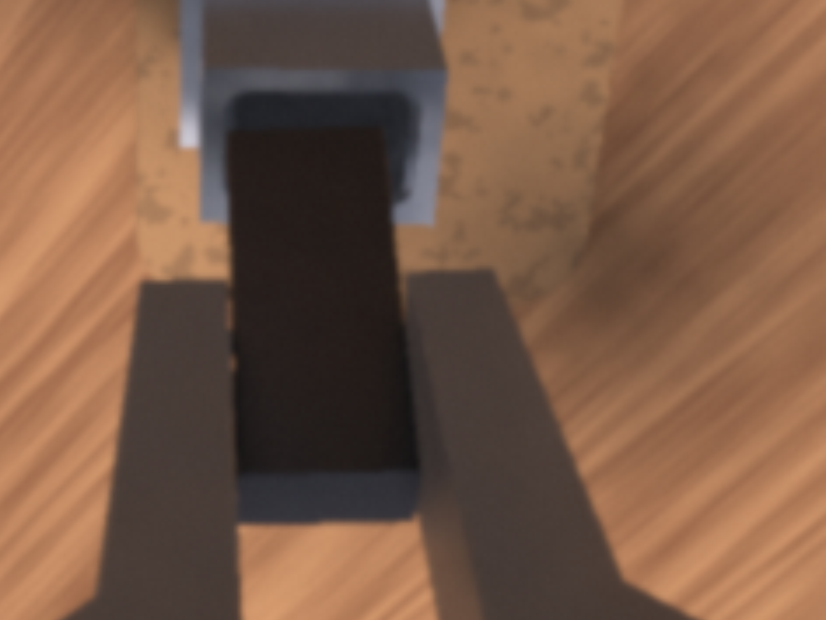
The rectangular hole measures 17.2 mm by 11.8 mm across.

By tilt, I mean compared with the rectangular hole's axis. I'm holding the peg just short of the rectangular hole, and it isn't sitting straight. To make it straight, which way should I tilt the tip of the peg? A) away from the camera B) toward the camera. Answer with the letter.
A
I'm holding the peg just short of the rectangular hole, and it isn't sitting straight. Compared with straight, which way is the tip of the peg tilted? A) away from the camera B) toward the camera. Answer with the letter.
B
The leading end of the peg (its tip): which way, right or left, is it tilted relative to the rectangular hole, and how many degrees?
Right, 2.2°
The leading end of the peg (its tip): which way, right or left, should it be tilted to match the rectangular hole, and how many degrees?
Left, 2.2°
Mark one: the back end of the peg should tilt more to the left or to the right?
right
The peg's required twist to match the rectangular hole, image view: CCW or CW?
CW
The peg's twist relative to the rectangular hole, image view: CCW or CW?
CCW
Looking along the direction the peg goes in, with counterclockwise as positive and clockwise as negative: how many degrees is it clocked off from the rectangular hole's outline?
3.0°
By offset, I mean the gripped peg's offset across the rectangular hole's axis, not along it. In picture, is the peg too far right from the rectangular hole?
No
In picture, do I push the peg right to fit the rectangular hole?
Yes
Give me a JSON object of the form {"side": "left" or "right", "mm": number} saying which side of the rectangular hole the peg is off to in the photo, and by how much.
{"side": "left", "mm": 1.7}
